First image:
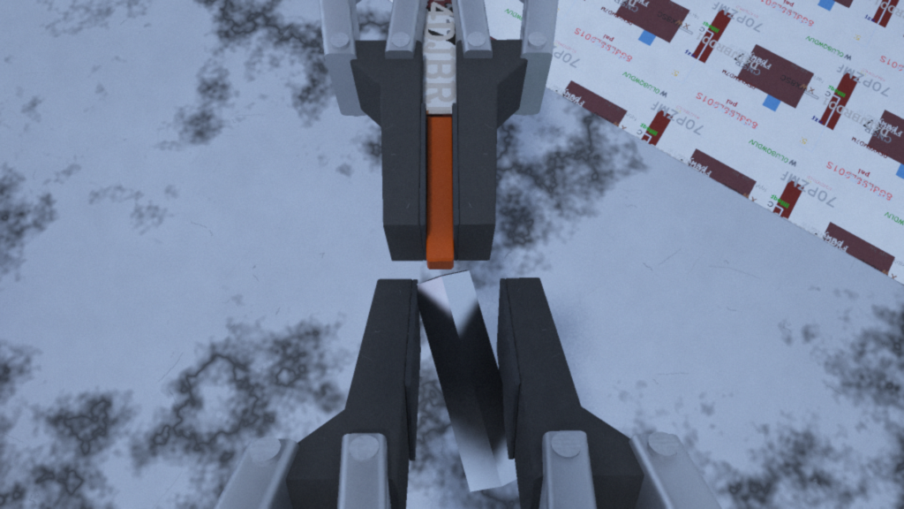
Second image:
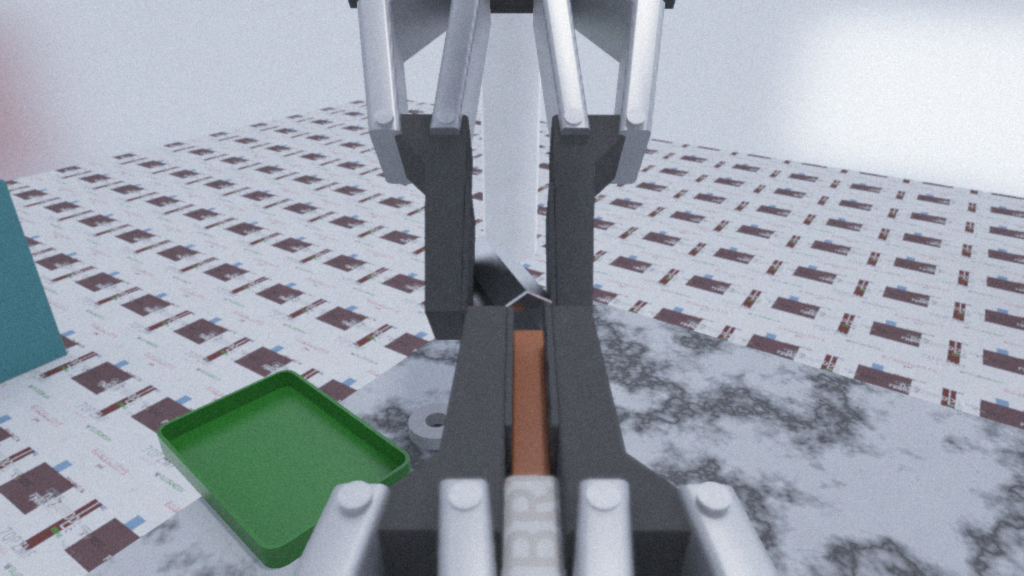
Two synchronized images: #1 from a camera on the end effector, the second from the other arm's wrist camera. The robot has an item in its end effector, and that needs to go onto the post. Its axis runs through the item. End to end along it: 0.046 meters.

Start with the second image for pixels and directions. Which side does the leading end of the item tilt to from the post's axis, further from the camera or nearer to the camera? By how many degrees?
nearer, 13 degrees

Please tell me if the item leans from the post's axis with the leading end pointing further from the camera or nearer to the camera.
nearer

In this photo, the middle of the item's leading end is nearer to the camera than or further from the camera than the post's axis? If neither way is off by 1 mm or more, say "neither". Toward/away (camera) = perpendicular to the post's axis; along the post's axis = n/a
nearer

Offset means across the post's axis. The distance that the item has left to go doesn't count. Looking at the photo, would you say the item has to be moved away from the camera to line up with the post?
Yes
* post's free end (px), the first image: (440, 265)
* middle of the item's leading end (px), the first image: (440, 279)
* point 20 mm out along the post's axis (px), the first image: (440, 349)
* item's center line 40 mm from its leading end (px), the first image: (490, 452)
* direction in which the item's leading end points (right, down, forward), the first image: [-0.28, -0.95, 0.15]
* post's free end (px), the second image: (528, 340)
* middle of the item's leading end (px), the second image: (528, 323)
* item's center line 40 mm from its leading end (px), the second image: (486, 267)
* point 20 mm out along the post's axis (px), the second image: (527, 288)
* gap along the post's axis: 4.1 mm
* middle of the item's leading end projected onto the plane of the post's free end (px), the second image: (528, 334)
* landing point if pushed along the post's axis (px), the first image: (440, 262)
